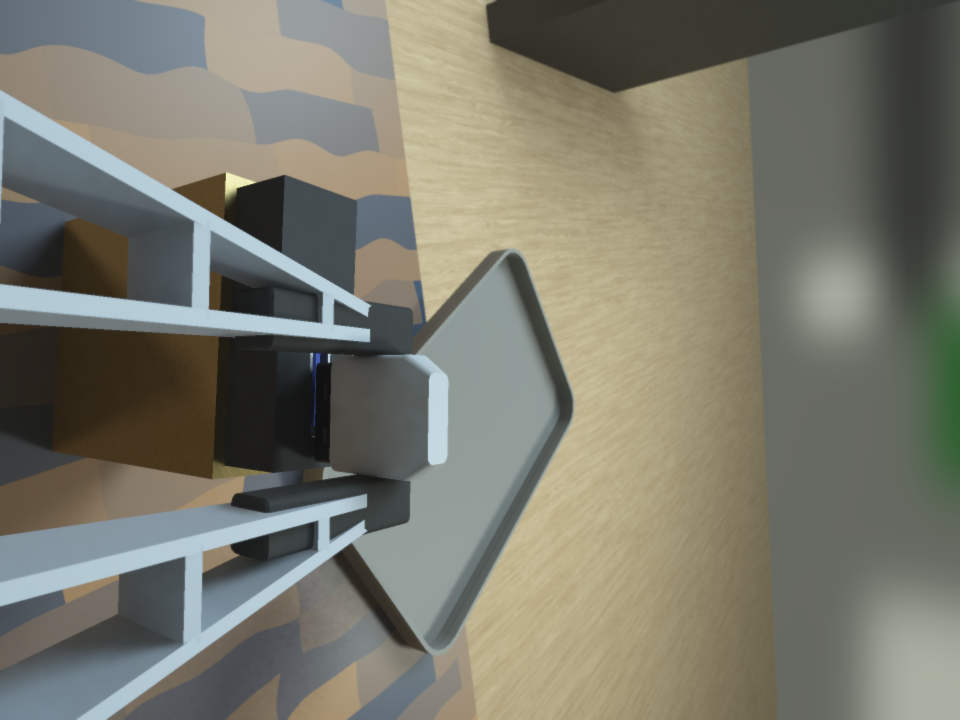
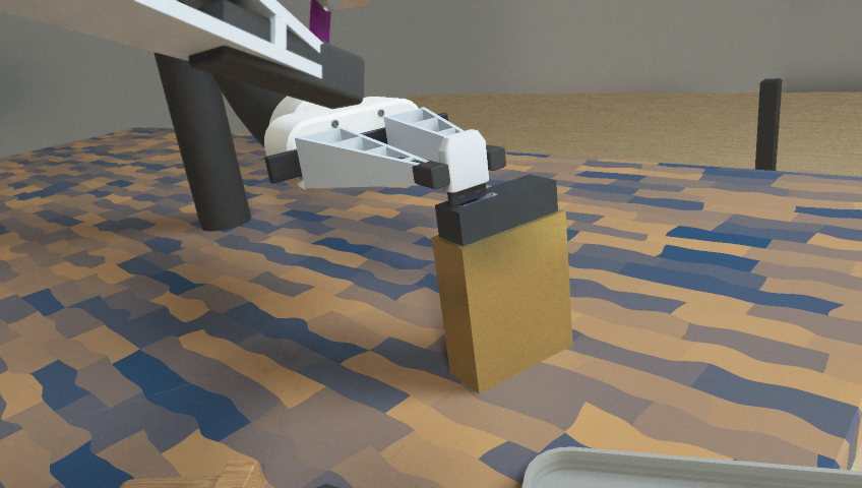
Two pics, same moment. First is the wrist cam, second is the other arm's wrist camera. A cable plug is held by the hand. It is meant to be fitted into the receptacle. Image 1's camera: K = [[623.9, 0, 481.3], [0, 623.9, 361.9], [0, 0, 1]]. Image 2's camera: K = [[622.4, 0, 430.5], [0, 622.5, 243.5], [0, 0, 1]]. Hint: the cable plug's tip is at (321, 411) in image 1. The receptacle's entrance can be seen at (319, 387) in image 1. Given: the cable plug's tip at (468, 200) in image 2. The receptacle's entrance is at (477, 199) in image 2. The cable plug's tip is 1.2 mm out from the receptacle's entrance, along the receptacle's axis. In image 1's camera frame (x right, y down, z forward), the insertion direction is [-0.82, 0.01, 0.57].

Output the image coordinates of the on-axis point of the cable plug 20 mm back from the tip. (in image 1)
(383, 415)
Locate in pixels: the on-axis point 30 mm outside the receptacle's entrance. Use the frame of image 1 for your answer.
(414, 389)
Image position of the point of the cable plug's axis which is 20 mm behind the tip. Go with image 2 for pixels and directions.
(463, 163)
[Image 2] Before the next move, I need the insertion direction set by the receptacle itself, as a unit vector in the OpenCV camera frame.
[0.13, 0.93, 0.36]
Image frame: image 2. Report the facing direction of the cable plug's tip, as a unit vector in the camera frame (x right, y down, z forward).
[0.13, 0.93, 0.36]
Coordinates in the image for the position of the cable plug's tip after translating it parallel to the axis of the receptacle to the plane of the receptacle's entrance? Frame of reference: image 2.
(468, 202)
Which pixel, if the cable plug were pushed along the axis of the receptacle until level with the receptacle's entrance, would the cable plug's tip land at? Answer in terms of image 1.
(318, 411)
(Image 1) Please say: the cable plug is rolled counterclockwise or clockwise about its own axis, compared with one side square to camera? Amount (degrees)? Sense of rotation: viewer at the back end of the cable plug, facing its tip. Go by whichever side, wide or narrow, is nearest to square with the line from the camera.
5° counterclockwise
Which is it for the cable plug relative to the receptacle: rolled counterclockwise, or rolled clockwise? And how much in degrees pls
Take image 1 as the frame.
1° counterclockwise
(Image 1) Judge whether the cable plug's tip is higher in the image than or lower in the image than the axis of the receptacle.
lower
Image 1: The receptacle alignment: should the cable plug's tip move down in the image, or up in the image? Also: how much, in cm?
0.58 cm up
